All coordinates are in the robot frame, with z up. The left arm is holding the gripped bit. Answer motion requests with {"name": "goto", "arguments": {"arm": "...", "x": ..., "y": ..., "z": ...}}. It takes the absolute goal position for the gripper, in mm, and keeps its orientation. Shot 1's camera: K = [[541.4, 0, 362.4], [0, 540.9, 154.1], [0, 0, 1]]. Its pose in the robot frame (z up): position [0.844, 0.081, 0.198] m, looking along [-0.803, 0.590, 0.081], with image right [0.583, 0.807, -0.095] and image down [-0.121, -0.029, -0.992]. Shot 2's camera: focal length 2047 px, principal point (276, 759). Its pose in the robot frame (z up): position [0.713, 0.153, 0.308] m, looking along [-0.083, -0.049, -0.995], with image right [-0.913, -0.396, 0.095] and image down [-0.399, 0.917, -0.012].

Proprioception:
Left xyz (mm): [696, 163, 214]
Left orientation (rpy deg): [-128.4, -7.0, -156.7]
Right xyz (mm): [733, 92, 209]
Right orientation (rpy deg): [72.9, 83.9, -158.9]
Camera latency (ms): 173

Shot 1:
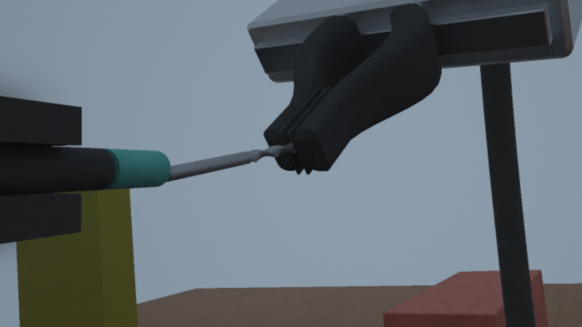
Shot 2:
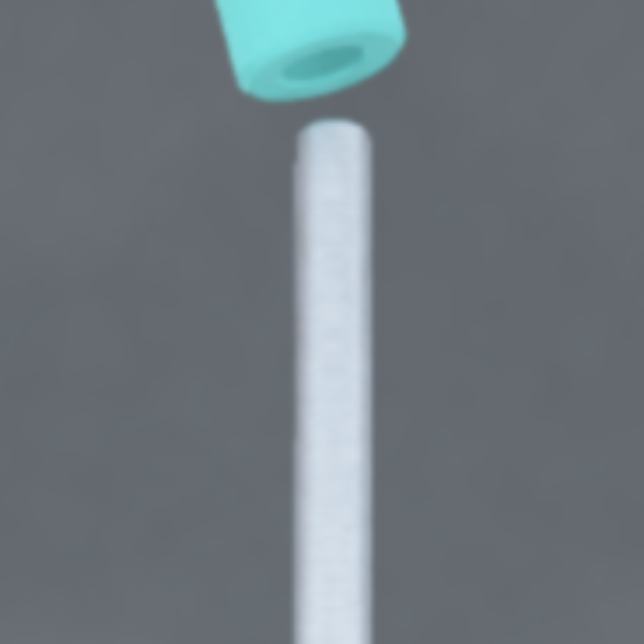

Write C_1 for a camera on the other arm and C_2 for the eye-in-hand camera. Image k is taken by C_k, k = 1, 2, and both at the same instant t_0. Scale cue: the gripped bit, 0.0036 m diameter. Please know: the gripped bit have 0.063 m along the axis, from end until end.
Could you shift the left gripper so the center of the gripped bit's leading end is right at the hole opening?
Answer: {"name": "goto", "arguments": {"arm": "left", "x": 698, "y": 161, "z": 215}}
